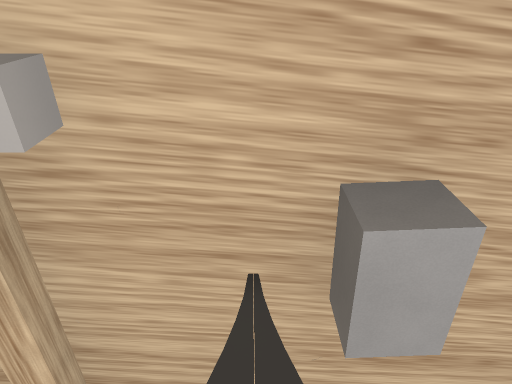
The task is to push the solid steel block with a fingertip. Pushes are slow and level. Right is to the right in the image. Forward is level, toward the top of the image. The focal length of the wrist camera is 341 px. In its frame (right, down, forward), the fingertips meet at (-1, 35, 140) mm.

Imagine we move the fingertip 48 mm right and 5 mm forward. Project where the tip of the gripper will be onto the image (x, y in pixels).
(371, 265)

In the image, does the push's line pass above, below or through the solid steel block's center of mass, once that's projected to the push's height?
Through it

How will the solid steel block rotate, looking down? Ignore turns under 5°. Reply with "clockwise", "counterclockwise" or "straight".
straight
